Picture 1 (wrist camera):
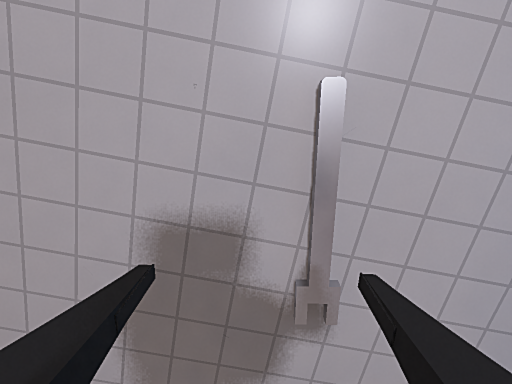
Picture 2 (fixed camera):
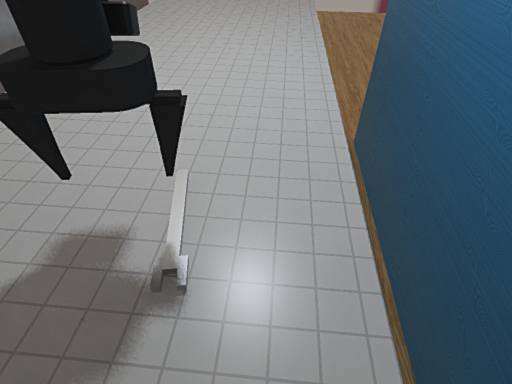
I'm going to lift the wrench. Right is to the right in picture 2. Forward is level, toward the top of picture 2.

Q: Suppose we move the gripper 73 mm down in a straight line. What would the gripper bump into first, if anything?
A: The wrench
